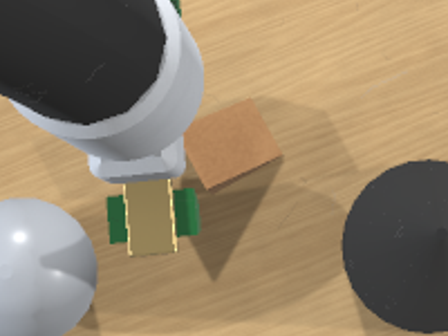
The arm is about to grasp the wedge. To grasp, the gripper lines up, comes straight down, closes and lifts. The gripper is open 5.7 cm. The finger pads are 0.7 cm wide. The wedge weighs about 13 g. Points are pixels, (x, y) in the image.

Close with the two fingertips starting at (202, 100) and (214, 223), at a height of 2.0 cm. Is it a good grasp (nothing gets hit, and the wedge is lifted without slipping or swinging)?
Yes.
